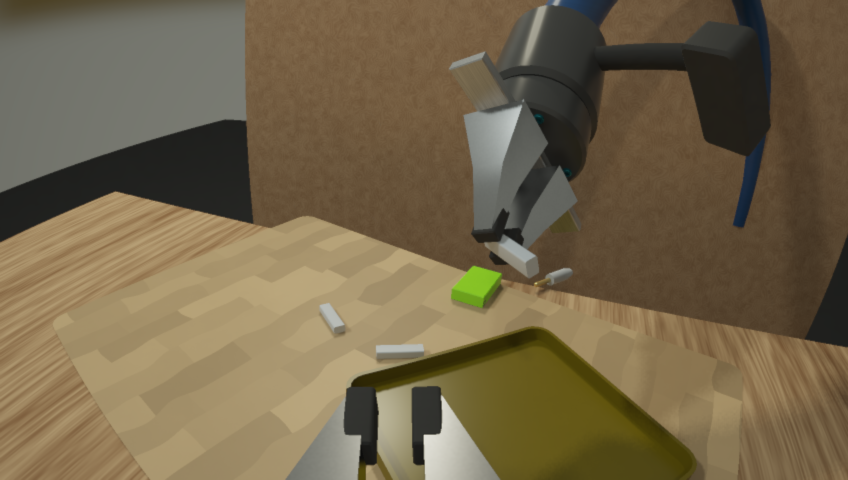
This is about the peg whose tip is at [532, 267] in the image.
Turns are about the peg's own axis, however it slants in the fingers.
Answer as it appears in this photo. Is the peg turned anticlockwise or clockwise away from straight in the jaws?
clockwise
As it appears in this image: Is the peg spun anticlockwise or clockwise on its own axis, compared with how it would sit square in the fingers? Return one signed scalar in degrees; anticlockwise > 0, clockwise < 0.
-20.5
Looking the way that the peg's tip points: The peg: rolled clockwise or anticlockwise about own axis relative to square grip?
anticlockwise
